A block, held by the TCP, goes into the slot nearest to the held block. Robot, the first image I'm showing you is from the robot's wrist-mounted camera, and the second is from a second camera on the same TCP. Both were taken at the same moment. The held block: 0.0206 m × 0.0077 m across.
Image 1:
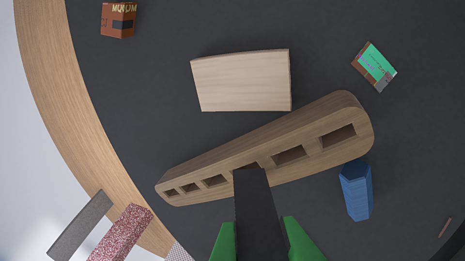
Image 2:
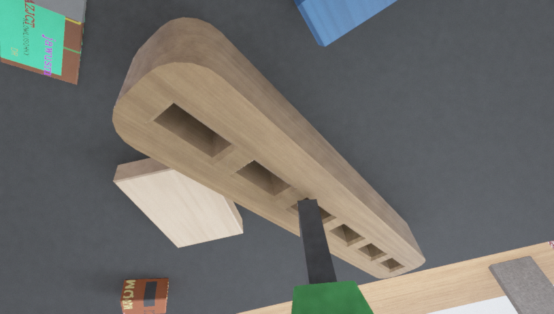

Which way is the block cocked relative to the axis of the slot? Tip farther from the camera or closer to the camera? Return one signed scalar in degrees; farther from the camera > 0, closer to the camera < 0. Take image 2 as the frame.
21

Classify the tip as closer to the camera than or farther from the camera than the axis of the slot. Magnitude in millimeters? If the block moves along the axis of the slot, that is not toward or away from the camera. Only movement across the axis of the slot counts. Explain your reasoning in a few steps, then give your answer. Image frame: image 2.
Image 2: tip at [308, 220], slot at [312, 213]
Image 1: tip at [248, 173], slot at [246, 171]
Let g be the gap along the axis, d the offset away from image 2's camera, and s the offset to the right in image 2
s ≈ -2.4 mm
In image 2 it looks 2.1 mm out along the axis: 0.87 g + 0.5 d + 0.01 s = 2.1
In image 1 it looks 1.7 mm across the axis (right is positive): -0.91 d + 0.4 s = 1.7
Solving: g = 4.1 mm, d = -2.9 mm
=> closer, 2.9 mm

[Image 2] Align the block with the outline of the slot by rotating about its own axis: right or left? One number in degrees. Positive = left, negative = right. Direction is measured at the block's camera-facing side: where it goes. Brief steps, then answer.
Across its tip, its midline runs from [298, 221] to [317, 219]
Matched to the slot, that would run from [300, 224] to [315, 215]
So it's rolled about 34° right
=> 34
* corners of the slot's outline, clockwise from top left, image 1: [230, 171], [256, 162], [262, 171], [237, 179]
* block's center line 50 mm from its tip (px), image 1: [259, 240]
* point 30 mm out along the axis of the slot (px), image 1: [232, 206]
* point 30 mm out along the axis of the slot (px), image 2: [331, 285]
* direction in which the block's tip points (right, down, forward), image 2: [-0.04, -0.44, 0.90]
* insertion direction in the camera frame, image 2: [-0.16, -0.71, 0.68]
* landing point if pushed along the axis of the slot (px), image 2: [306, 211]
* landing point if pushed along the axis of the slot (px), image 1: [249, 169]

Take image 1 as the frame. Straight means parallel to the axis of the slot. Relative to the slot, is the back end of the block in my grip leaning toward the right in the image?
Yes

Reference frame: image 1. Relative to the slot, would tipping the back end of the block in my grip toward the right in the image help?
No
